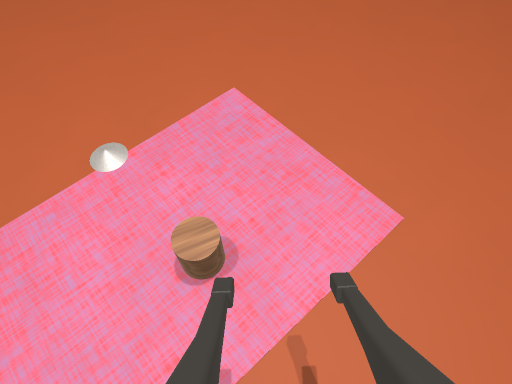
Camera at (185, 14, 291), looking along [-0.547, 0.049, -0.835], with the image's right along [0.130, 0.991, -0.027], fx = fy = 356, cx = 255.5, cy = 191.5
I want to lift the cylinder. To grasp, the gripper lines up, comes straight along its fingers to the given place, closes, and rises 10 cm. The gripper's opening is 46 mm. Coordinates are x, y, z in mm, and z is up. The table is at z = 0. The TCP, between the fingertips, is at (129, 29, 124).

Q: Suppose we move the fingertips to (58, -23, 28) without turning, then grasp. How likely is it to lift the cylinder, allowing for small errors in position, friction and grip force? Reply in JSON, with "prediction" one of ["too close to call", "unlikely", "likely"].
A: {"prediction": "likely"}
